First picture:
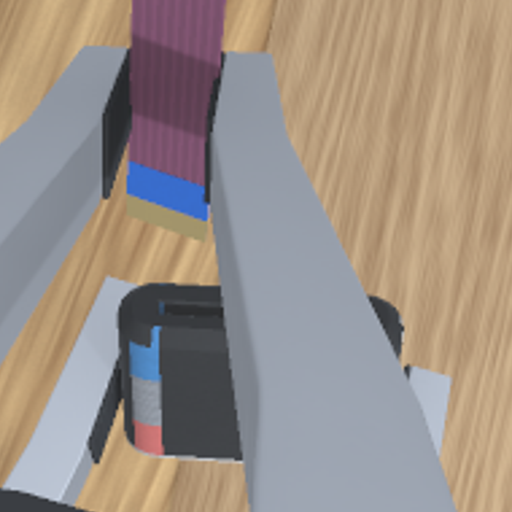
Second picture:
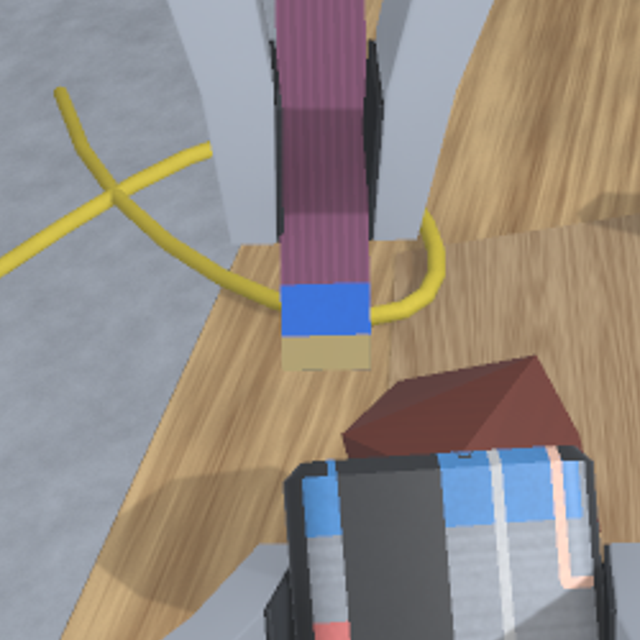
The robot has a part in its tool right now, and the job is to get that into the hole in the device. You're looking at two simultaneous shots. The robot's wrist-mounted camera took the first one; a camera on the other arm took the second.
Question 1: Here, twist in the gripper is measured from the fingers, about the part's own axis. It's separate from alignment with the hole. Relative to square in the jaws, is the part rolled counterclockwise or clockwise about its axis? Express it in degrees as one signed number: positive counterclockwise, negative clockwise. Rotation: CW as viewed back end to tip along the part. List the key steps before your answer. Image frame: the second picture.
Across its tip, its midline runs from (282,371) to (370,369)
Square in the fingers, that would run from (281,369) to (371,370)
So it's rolled about 18° clockwise
Answer: -18
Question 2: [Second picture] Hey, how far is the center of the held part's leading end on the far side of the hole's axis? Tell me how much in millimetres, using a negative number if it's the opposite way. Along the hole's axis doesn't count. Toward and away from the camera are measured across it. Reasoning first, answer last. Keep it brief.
The second picture: tip at (326,370), hole at (380,459)
The first picture: tip at (166,227), hole at (205,309)
Let g be the gap along the axis, d the offset away from the second picture's camera, and s the offset to the right in the second picture
s ≈ -5.4 mm
In the second picture it looks 10.9 mm out along the axis: 1.0 g - 0.09 d = 10.9
In the first picture it looks 10.1 mm out along the axis: 0.65 g + 0.75 d - 0.12 s = 10.1
Solving: g = 11.2 mm, d = 2.9 mm
Answer: 2.9
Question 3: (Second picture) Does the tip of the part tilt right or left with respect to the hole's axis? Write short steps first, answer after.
Tip at (326,370)
30 mm back along its center line: (322,110)
If it were straight, that would be at (305,115)
The difference has a component of 16.6 px right
At about 8.62 px/mm, that's 16.6 / 8.62 = 1.9 mm
Its back end leans asin(1.9 / 30) = 4° that way, so its tip points left
Answer: left
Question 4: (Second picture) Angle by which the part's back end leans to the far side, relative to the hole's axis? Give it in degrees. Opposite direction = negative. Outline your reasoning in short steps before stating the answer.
Tip at (326,370)
30 mm back along its center line: (322,110)
If it were straight, that would be at (305,115)
The difference has a component of 4.6 px to the near side
At about 3.02 px/mm, that's 4.6 / 3.02 = 1.5 mm
Its back end leans asin(1.5 / 30) = 3° that way, so its tip points to the far side
Answer: -3
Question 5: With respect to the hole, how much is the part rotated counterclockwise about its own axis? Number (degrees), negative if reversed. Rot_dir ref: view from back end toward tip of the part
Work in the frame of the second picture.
-18
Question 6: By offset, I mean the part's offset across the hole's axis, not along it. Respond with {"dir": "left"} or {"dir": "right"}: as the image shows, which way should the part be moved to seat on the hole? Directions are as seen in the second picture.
{"dir": "right"}
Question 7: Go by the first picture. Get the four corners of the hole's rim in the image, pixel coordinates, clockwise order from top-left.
(159,301), (252,306), (251,317), (158,312)
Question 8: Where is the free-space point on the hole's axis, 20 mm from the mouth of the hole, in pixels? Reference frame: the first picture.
(205,198)
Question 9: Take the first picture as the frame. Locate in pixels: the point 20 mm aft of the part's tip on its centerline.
(172,114)
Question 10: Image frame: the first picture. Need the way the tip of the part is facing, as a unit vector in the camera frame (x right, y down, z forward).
[-0.03, 0.72, 0.69]
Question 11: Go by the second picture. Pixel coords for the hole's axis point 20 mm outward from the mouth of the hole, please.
(366,287)
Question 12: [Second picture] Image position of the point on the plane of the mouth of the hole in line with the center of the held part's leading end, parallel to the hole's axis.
(334,465)
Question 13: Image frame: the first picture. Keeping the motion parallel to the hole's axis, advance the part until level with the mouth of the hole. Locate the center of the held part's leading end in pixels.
(167,287)
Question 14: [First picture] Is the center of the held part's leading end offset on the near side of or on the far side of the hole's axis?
far side
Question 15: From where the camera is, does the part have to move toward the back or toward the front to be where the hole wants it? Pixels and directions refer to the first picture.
front
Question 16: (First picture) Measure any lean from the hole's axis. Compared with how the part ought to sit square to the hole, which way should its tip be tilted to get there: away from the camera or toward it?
Toward it
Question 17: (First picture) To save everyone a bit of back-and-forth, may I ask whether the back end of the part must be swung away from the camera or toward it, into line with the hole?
Away
